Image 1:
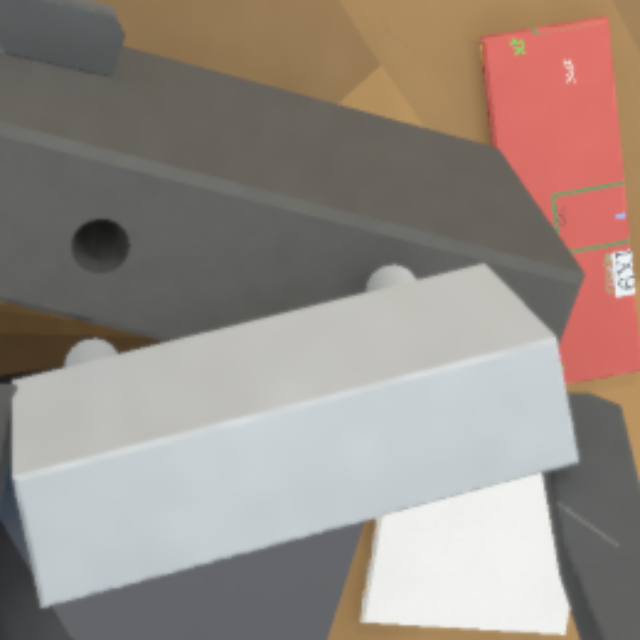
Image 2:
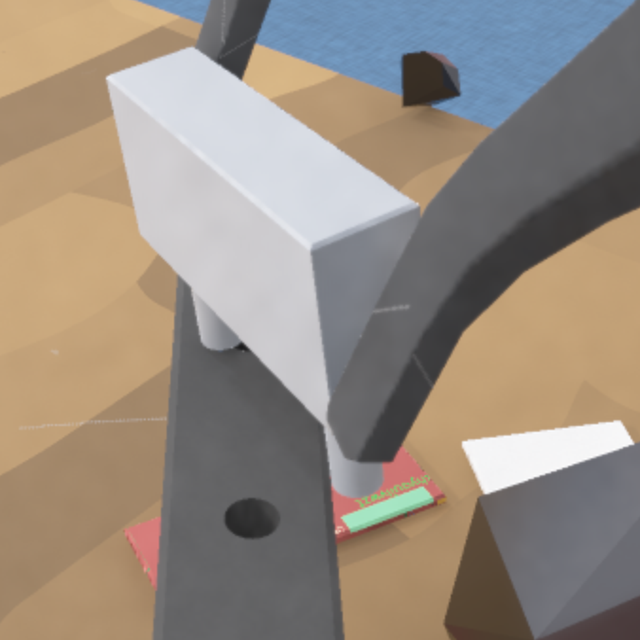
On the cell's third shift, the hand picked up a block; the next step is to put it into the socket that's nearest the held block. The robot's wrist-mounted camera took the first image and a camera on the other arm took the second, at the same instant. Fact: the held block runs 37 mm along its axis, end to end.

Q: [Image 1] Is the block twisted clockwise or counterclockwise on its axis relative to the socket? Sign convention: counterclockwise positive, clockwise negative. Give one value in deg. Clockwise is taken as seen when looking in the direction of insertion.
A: +27.8

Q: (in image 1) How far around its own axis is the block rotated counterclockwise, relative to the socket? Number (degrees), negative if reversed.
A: +27.8

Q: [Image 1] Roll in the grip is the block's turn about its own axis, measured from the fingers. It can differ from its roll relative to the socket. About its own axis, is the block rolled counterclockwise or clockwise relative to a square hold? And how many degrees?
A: Counterclockwise, 12.2 degrees

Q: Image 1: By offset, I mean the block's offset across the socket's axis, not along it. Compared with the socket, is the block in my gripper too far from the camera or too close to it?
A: It's too far from the camera.

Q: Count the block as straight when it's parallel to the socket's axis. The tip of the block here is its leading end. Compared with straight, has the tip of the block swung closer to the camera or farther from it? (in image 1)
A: farther

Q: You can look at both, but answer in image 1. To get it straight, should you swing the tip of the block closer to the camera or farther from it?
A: closer

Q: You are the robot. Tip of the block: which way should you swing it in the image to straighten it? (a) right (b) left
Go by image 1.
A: a

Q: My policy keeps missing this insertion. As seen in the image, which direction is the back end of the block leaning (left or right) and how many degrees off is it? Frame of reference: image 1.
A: Right, 4.2 degrees
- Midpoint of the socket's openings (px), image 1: [247, 283]
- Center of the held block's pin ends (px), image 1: [243, 326]
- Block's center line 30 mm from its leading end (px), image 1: [290, 437]
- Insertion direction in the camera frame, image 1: [-0.12, -0.20, 0.97]
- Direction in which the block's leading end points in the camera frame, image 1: [-0.17, -0.07, 0.98]
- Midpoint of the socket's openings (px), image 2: [250, 419]
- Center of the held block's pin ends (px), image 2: [285, 405]
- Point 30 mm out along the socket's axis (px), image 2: [252, 206]
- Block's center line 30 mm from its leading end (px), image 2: [252, 190]
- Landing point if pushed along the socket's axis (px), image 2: [285, 415]
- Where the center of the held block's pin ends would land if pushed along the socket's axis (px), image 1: [242, 319]
